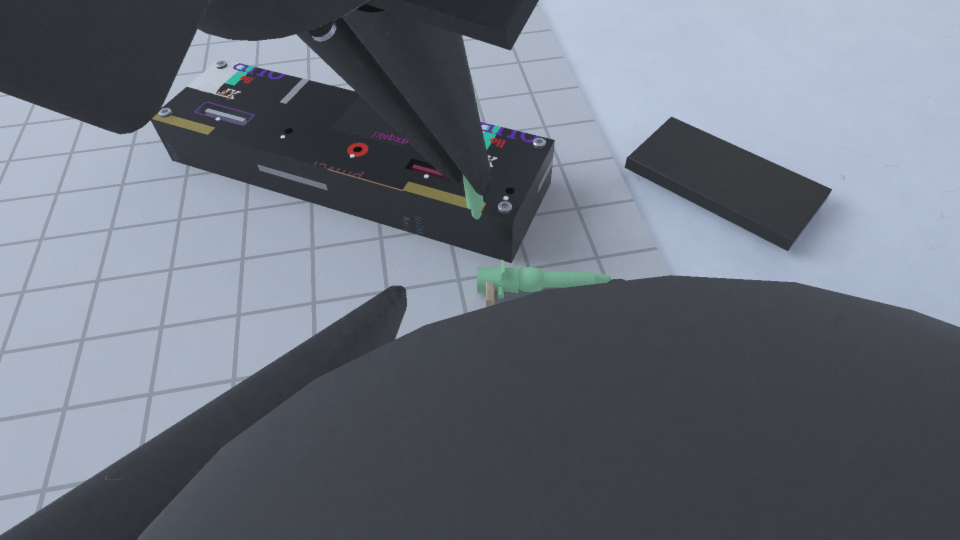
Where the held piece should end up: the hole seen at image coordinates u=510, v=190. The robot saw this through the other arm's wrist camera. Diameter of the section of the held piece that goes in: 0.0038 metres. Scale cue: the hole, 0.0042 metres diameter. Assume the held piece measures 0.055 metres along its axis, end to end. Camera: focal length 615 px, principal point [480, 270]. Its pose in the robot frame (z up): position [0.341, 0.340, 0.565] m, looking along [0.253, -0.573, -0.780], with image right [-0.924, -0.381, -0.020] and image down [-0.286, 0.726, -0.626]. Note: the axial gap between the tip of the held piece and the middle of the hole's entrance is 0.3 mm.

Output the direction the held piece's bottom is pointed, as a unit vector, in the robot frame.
[-0.10, 0.03, -0.99]

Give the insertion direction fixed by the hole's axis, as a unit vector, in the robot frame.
[0.00, 0.00, -1.00]

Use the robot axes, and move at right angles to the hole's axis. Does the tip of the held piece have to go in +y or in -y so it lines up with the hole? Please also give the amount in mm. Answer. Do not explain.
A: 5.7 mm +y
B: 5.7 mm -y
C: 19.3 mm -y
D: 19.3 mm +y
C

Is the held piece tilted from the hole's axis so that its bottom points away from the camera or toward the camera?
toward

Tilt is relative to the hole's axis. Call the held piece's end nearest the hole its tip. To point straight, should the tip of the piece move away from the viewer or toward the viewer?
away

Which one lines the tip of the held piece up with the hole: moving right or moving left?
right

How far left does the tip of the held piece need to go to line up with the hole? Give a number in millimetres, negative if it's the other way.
-13.6

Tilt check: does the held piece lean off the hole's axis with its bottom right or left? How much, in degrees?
right, 5°

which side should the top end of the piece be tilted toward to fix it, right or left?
right

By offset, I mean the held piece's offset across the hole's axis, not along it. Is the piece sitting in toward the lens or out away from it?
in

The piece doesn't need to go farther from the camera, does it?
Yes, it does.

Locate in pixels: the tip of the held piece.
[477, 217]

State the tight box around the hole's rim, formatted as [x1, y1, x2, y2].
[505, 187, 515, 194]

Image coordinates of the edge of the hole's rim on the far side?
[510, 187]

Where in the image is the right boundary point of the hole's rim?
[515, 190]

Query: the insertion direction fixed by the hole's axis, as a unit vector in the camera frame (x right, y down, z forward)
[0.02, 0.63, 0.78]

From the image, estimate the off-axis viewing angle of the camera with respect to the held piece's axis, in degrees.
48°

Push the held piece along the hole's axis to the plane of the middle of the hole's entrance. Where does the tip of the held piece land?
[477, 217]

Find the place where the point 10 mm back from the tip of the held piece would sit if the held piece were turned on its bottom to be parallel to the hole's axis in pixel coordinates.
[476, 199]
